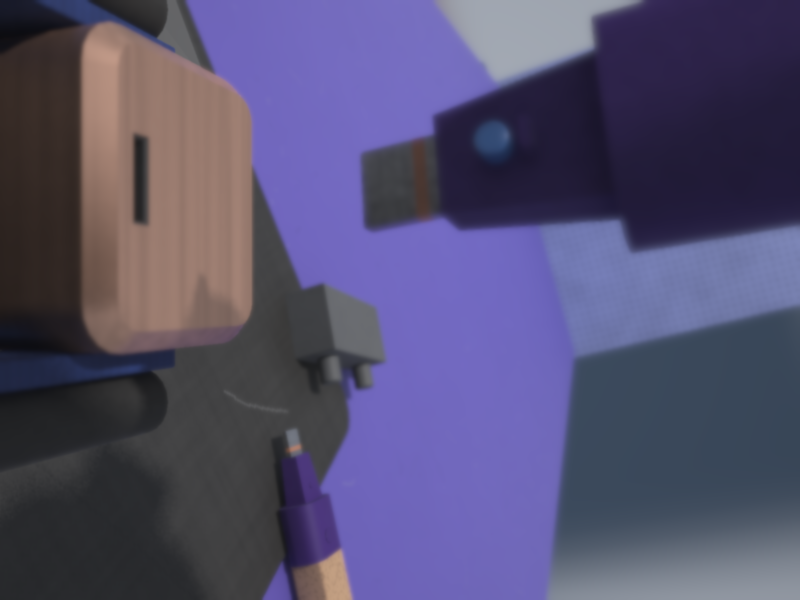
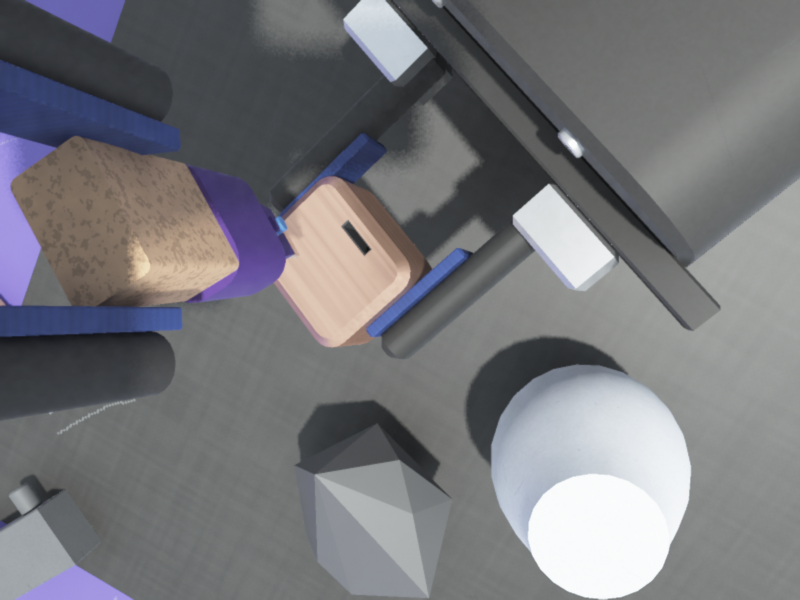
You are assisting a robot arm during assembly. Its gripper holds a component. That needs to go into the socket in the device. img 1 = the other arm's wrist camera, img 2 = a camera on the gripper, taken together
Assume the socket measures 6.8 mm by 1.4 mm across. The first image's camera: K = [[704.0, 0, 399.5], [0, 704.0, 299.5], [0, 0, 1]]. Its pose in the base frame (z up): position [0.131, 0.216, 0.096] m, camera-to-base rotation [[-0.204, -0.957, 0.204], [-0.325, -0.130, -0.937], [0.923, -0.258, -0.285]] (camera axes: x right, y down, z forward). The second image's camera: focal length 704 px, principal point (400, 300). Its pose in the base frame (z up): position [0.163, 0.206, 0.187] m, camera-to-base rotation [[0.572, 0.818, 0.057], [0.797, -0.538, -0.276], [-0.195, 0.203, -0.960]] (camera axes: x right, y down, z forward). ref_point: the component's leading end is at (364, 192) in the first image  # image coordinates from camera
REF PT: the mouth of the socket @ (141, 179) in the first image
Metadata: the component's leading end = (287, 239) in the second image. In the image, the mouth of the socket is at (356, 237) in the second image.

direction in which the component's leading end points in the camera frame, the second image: [0.20, -0.06, 0.98]
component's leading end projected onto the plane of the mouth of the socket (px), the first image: (176, 202)

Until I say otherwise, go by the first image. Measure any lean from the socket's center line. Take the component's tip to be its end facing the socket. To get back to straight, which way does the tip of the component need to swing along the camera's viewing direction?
Toward the camera

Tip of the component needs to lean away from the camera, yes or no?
No

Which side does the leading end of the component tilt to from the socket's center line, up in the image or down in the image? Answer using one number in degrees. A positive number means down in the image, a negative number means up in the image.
+8.9

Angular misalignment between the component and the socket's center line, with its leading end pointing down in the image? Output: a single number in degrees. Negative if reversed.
+8.9

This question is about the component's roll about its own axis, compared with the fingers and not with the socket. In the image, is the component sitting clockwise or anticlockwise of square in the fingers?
anticlockwise

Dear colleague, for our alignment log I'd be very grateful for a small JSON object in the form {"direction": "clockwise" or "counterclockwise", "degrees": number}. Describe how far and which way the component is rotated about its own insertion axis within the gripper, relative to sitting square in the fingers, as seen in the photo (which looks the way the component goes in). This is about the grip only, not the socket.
{"direction": "counterclockwise", "degrees": 27.7}
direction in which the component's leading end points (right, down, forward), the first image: [-0.91, 0.15, 0.38]
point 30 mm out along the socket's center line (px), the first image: (505, 155)
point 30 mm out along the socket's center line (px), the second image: (273, 216)

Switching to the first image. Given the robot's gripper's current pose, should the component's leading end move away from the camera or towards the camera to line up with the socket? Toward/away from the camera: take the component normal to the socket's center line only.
towards

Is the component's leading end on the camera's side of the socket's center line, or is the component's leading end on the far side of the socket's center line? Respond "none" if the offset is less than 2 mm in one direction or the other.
far side

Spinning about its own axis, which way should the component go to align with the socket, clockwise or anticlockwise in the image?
It should go anticlockwise.

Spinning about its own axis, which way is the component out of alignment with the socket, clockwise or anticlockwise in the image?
It's out clockwise.
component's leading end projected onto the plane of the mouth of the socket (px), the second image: (334, 248)
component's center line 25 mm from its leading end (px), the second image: (217, 234)
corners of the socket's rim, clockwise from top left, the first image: (135, 136), (146, 140), (146, 222), (135, 220)
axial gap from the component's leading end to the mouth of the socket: 17.9 mm
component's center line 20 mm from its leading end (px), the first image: (624, 133)

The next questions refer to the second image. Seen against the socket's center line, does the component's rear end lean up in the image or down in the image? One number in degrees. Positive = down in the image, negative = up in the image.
+2.5

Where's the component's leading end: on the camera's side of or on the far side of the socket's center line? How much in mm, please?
3.8 mm to the far side

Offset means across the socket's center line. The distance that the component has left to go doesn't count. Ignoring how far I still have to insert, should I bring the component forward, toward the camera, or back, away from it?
I should bring it forward.
